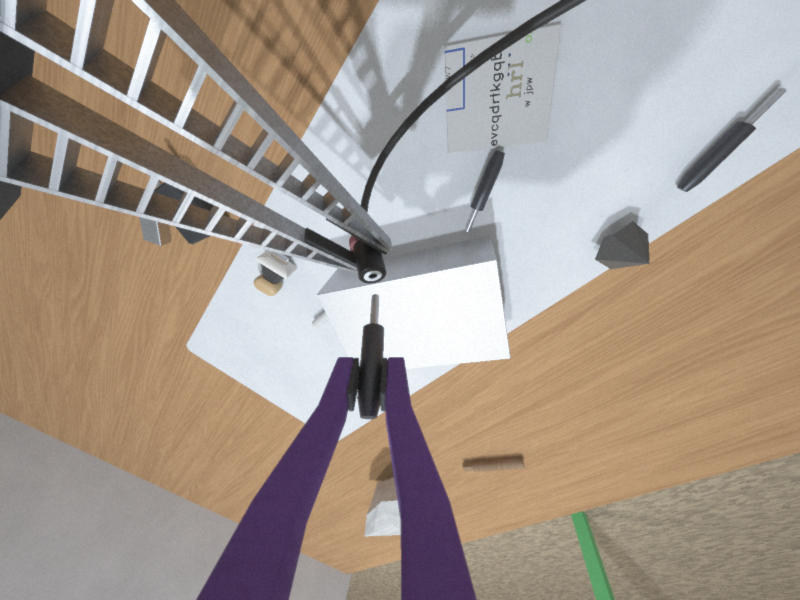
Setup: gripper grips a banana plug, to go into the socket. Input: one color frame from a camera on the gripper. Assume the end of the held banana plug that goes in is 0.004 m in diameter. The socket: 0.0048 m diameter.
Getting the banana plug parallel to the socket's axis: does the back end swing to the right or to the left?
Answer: Right
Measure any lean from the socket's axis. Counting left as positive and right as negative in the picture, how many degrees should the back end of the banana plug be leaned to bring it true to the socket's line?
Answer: -12.8°
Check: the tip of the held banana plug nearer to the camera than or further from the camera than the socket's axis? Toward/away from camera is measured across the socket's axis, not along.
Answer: Nearer
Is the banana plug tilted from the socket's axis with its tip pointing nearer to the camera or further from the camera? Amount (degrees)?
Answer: Further, 6.4 degrees
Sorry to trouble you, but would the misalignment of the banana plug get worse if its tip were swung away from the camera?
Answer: Yes
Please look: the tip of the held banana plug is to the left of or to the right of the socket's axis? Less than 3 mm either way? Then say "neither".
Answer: neither
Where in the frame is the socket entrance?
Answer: x=372, y=276
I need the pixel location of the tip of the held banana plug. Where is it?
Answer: x=375, y=295
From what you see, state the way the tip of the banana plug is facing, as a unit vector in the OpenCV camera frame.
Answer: [0.00, -0.83, 0.56]
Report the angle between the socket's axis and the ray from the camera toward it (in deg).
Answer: 56.7 degrees
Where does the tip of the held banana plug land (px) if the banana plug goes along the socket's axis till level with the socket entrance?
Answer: x=371, y=274
